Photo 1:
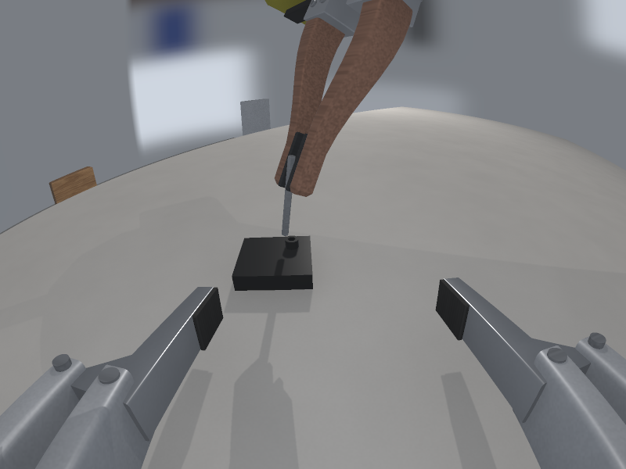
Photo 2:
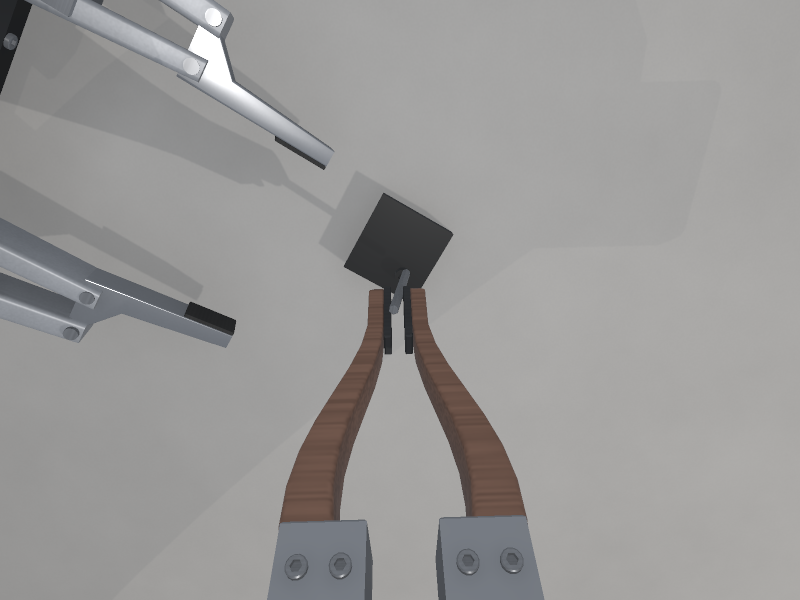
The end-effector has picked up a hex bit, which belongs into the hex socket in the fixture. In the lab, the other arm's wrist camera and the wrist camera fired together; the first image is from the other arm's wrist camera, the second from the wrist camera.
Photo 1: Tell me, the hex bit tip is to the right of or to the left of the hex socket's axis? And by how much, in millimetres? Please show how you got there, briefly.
Tip at [284, 234], hex socket at [291, 238]
Gap along the axis ≈ 2.4 mm
Pushed straight in, it lands at [285, 239]
Its miss has a component of 6.3 px left
Scale that way ≈ 2.22 px/mm
Offset = 6.3 / 2.22 = 2.8 mm
Answer: left, 2.8 mm
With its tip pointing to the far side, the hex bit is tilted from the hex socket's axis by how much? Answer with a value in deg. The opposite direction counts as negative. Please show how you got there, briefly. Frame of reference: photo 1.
Tip at [284, 234]
30 mm back along its center line: [290, 171]
If it were straight, that would be at [280, 169]
The difference has a component of 1.7 px to the near side
At about 0.67 px/mm, that's 1.7 / 0.67 = 2.5 mm
Its tail end leans asin(2.5 / 30) = 5° that way, so its tip points to the far side
Answer: 5
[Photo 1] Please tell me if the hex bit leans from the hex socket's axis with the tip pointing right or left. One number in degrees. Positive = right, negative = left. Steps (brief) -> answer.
Tip at [284, 234]
30 mm back along its center line: [290, 171]
If it were straight, that would be at [280, 169]
The difference has a component of 9.6 px right
At about 2.51 px/mm, that's 9.6 / 2.51 = 3.8 mm
Its tail end leans asin(3.8 / 30) = 7° that way, so its tip points left
Answer: -7
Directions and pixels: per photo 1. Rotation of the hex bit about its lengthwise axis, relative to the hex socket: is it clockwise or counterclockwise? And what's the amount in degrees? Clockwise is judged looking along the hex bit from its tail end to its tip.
Can't tell exactly from this view: somewhere between 2° clockwise and 27° counterclockwise. A closer look or another angle would help.
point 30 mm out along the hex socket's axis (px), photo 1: [288, 174]
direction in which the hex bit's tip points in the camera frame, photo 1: [-0.12, 0.83, 0.55]
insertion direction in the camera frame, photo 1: [0.02, 0.87, 0.49]
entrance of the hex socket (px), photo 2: [402, 277]
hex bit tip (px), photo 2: [406, 272]
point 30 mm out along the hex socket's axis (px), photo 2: [404, 300]
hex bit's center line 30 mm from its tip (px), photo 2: [396, 302]
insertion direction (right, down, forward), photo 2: [-0.01, -0.30, 0.95]
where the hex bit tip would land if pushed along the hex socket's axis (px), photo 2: [406, 271]
